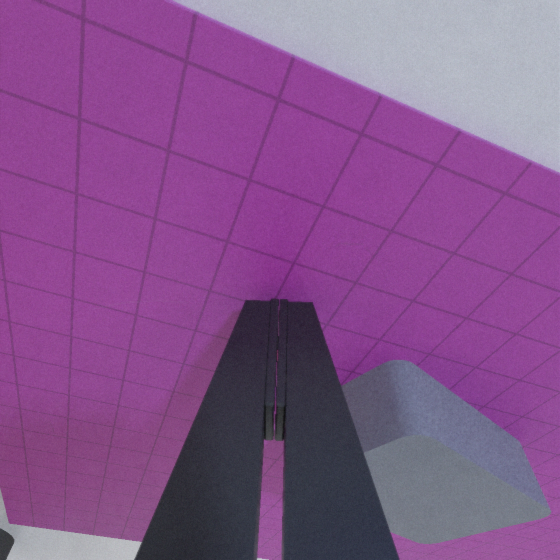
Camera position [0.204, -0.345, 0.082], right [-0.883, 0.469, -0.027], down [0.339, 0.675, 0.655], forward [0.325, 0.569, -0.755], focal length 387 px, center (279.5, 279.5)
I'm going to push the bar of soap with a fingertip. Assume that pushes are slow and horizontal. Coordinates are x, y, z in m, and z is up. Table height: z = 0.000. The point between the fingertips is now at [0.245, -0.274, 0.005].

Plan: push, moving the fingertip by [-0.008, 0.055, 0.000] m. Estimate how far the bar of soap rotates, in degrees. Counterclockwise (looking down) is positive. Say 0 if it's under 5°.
0

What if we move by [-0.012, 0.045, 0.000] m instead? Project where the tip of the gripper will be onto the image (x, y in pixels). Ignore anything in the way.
[371, 387]
